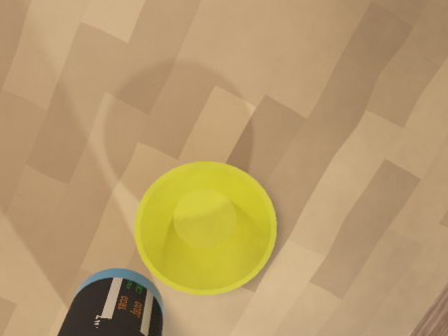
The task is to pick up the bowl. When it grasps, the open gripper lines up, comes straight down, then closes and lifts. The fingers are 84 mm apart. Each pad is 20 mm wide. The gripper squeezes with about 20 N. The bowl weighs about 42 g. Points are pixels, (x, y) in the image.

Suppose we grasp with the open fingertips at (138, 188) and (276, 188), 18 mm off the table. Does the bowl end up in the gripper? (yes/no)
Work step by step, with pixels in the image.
Way in: clear.
The fingers overlap it by 8 mm from their tips.
Width at the pads: 79 mm
Once gripped, the pads press on it about 20° from head-on.
Weight: about 42 g
Center of mass: (204, 223), 26 mm horizontally from the middle of where it's gripped
The pads can hold that.
Answer: yes
